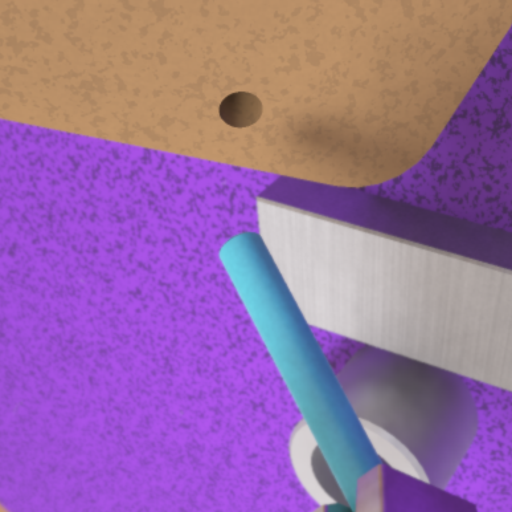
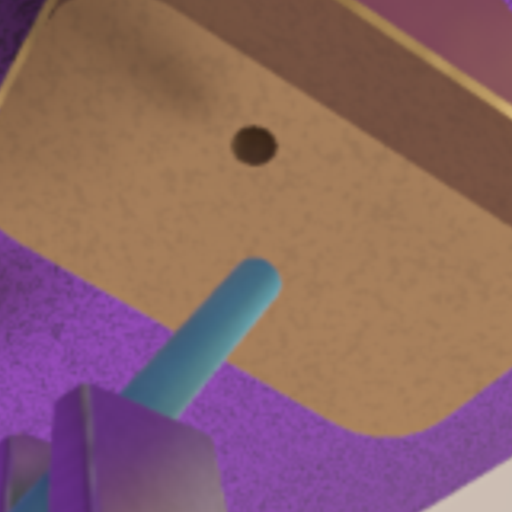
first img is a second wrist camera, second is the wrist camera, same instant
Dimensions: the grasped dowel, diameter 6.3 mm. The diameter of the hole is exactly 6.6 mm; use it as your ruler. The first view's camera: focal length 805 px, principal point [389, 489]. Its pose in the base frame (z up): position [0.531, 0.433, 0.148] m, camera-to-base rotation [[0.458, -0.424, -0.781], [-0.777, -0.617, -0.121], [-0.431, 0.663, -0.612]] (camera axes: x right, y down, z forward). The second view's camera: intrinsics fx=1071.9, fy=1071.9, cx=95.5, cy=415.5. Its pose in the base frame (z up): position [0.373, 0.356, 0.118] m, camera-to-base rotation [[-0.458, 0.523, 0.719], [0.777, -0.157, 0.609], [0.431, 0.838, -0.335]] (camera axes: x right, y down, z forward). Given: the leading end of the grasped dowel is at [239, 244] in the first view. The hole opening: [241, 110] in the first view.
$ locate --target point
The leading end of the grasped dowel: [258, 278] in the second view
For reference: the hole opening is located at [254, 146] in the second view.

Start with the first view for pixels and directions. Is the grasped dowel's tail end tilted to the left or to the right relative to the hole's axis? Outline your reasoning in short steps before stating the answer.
Tip at [239, 244]
30 mm back along its center line: [341, 436]
If it were straight, that would be at [279, 441]
The difference has a component of 62.3 px to the right
At about 7.97 px/mm, that's 62.3 / 7.97 = 7.8 mm
Its tail end leans asin(7.8 / 30) = 15° that way, so its tip points to the left
Answer: Right
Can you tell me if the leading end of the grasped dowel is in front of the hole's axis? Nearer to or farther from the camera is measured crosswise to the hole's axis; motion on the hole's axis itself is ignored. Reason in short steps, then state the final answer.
The first view: tip at [239, 244], hole at [241, 110]
The second view: tip at [258, 278], hole at [254, 146]
Let g be the gap along the axis, d the offset away from the first view's camera, and s the offset to the right in the first view
s ≈ -4.2 mm
In the first view it looks 16.0 mm out along the axis: 0.68 g + 0.74 d + 0.02 s = 16.0
In the second view it looks 15.5 mm out along the axis: 0.54 g - 0.84 d + 0.07 s = 15.5
Solving: g = 26.0 mm, d = -2.1 mm
Answer: Yes
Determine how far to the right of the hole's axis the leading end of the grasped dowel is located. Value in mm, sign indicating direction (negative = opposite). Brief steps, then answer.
Tip at [239, 244], hole at [241, 110]
Gap along the axis ≈ 26.0 mm
Pushed straight in, it lands at [210, 103]
Its miss has a component of 28.2 px to the left
Scale that way ≈ 6.79 px/mm
Offset = 28.2 / 6.79 = 4.2 mm
Answer: -4.2
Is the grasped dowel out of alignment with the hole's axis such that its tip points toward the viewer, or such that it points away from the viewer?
Toward
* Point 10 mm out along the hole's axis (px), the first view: [252, 160]
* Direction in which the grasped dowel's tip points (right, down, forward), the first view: [-0.47, -0.87, 0.14]
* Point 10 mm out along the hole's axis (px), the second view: [244, 186]
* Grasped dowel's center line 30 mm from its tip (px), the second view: [155, 396]
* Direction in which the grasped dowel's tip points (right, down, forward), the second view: [0.47, -0.50, 0.73]
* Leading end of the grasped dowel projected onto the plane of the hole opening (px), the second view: [281, 163]
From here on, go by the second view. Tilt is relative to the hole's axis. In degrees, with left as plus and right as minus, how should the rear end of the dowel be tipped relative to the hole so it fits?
-16°
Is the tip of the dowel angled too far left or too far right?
Too far right
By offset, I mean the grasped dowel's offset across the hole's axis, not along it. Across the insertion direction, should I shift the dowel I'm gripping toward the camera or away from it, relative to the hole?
I should shift it toward the camera.
